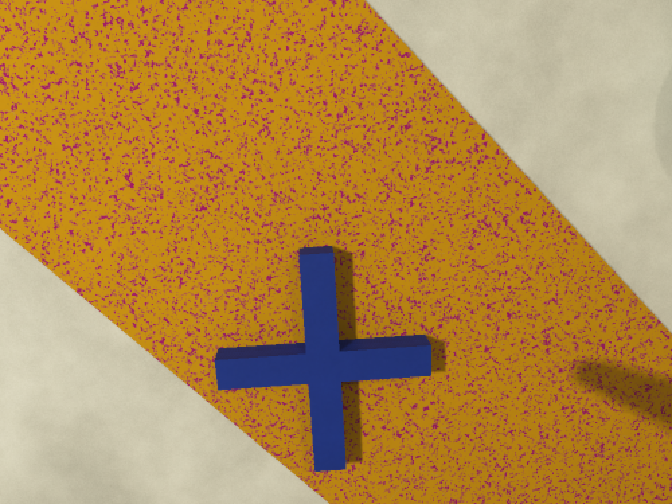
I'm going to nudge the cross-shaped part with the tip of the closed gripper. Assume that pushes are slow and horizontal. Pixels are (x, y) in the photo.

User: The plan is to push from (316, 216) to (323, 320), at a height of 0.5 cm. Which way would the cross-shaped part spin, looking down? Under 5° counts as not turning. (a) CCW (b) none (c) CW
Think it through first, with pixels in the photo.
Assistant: In the photo, it goes mostly down.
The center of mass is at (323, 361).
The push's line passes through the center of mass.
Pushing down, through the center of mass, slides it with almost no turn.
Answer: b
